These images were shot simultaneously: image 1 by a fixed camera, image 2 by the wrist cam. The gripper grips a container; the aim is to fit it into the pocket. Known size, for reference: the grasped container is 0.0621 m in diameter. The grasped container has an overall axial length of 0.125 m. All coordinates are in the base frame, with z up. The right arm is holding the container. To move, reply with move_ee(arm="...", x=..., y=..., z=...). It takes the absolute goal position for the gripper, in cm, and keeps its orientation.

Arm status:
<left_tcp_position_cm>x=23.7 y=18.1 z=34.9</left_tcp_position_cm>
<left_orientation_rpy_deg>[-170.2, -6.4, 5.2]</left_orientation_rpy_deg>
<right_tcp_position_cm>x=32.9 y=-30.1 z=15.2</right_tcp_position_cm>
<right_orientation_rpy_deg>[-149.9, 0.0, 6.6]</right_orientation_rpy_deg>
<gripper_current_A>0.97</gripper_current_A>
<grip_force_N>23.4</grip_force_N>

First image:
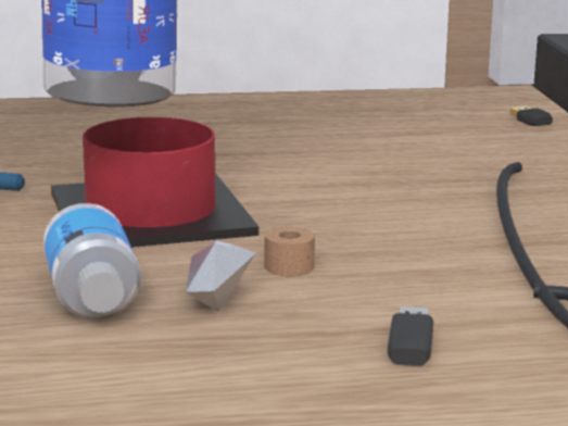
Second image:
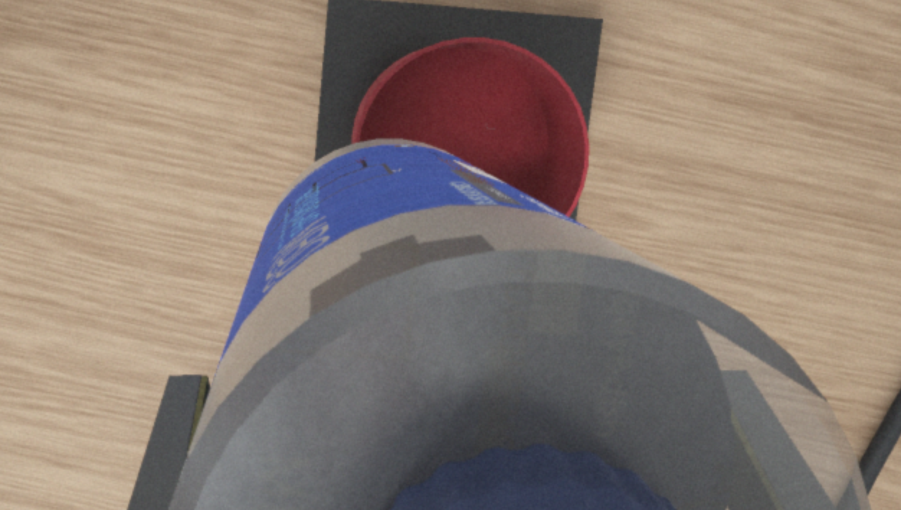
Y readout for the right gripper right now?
-30.1 cm
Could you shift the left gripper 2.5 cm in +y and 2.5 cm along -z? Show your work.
Now at x=23.7 y=18.1 z=34.9
Move by x=0.0 y=2.5 z=-2.5
x: 23.7 + 0.0 = 23.7
y: 18.1 + 2.5 = 20.6
z: 34.9 - 2.5 = 32.4
Answer: move_ee(arm="left", x=23.7, y=20.6, z=32.4)
